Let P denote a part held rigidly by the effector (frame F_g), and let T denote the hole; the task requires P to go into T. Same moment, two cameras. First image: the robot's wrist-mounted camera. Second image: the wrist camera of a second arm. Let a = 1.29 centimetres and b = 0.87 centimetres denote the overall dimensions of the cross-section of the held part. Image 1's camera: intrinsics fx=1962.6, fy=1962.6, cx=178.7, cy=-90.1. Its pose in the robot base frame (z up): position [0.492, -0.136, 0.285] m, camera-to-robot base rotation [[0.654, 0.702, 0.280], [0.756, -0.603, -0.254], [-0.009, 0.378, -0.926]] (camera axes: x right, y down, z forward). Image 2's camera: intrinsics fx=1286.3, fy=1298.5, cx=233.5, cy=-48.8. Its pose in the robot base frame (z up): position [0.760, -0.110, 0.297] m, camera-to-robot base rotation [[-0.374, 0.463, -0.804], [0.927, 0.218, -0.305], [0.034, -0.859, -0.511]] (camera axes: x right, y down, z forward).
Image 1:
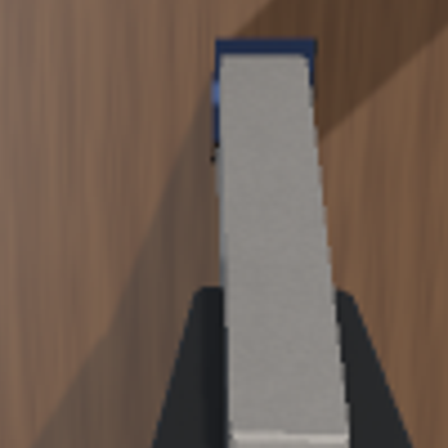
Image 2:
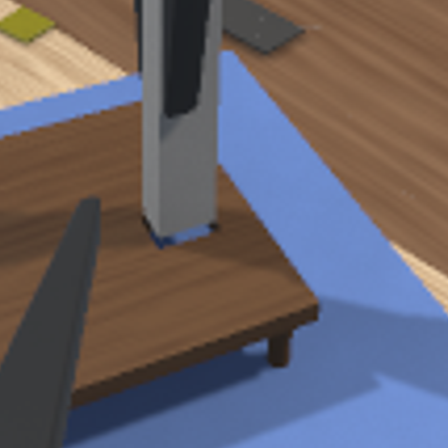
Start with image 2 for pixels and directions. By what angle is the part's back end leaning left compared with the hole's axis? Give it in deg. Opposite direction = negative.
0

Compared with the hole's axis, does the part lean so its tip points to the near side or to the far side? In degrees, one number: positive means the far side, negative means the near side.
0

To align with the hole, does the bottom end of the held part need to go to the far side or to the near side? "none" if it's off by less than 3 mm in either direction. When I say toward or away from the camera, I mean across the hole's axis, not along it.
none

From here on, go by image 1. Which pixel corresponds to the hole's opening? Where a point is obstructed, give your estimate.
(263, 102)

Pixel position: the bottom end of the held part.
(261, 110)

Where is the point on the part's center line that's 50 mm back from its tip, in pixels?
(280, 408)

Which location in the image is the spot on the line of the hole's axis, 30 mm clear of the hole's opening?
(274, 259)

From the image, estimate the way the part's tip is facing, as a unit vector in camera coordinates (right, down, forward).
[0.01, -0.38, 0.93]

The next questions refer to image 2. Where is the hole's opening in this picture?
(180, 223)

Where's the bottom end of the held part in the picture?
(179, 218)

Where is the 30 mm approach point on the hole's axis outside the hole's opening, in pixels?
(182, 111)

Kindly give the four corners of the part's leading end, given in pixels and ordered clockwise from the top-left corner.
(146, 214), (196, 199), (212, 221), (160, 238)

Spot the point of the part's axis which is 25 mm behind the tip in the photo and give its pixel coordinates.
(180, 125)

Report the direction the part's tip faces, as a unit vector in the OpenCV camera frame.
[-0.03, 0.86, 0.51]

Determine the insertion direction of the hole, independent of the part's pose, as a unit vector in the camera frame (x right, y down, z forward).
[-0.03, 0.86, 0.51]

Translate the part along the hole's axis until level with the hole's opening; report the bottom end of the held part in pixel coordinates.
(178, 223)

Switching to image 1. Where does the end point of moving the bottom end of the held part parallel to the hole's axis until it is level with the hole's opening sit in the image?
(261, 104)
